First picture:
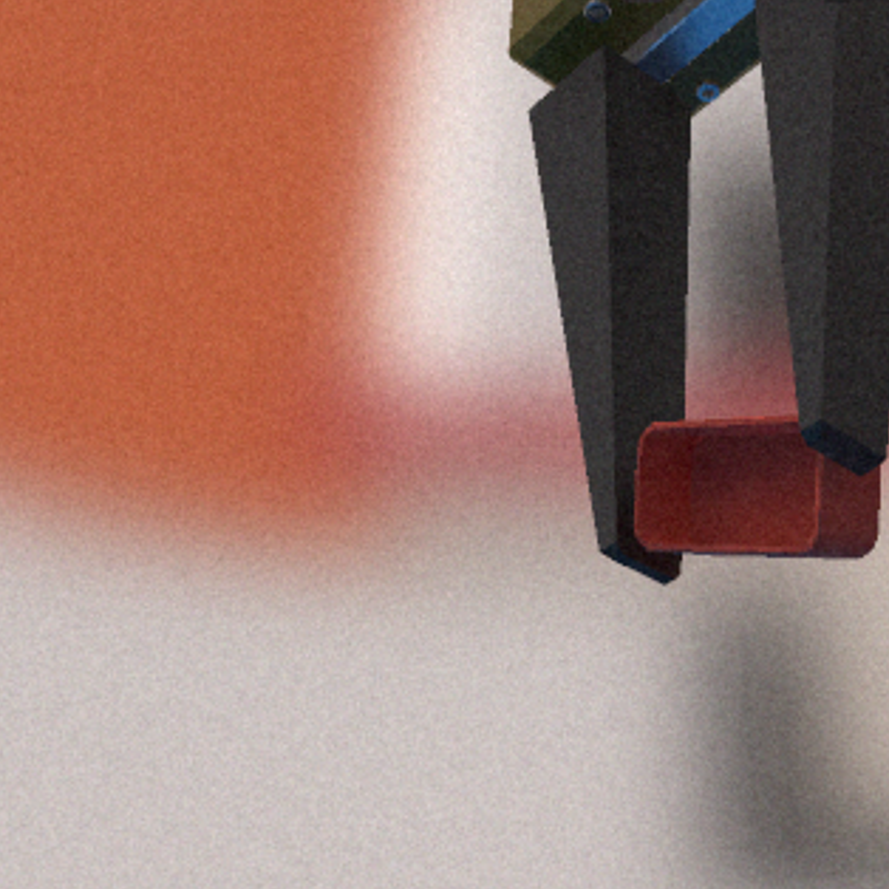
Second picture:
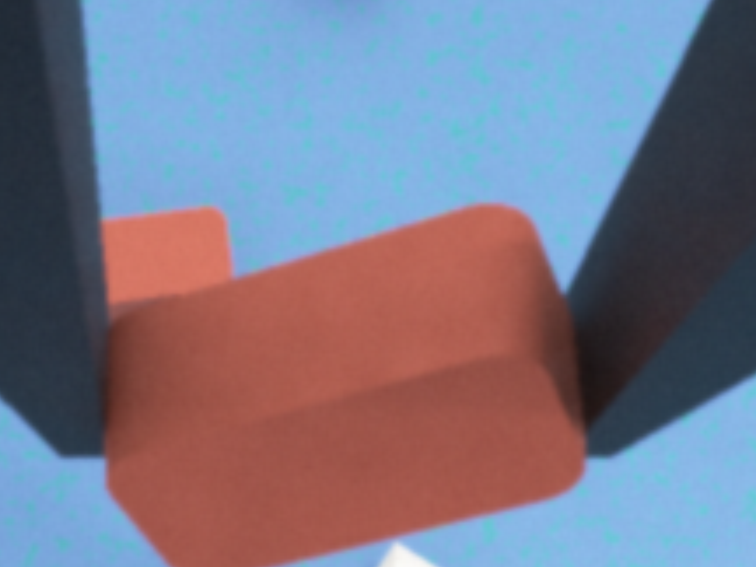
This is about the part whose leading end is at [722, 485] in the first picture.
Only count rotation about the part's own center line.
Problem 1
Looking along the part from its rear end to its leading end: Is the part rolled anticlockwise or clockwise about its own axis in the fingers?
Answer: anticlockwise
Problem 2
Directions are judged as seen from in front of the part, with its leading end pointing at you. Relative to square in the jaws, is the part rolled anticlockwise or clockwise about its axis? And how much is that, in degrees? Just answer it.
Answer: clockwise, 24°
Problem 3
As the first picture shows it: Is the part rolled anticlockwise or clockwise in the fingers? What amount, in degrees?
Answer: clockwise, 24°
